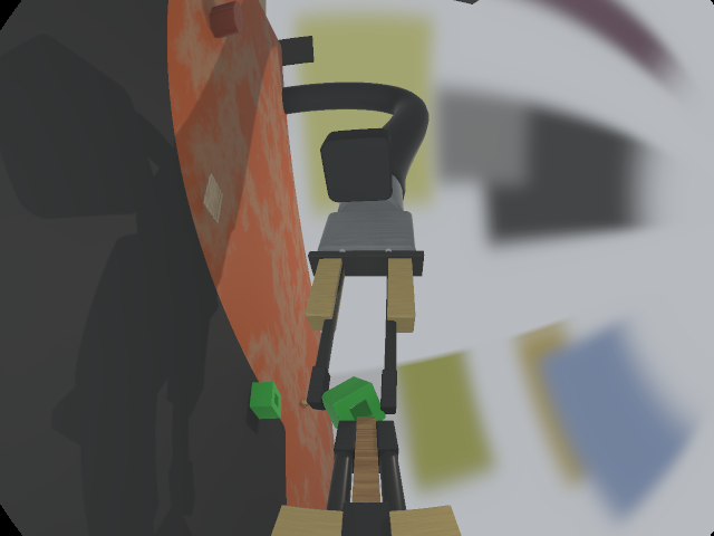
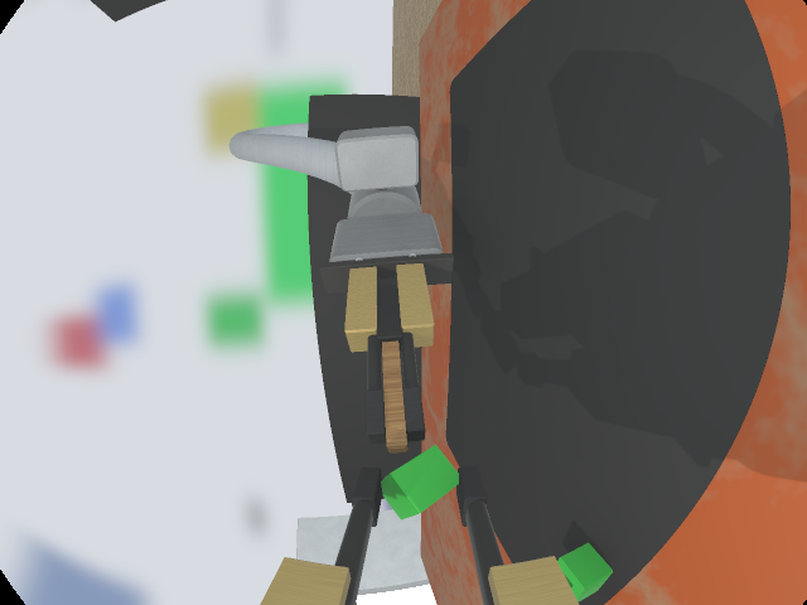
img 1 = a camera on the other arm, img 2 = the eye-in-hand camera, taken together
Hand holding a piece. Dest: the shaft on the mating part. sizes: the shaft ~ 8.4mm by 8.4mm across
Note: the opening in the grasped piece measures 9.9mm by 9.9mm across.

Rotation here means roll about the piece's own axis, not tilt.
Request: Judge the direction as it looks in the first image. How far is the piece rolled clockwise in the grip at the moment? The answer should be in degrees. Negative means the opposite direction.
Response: -25
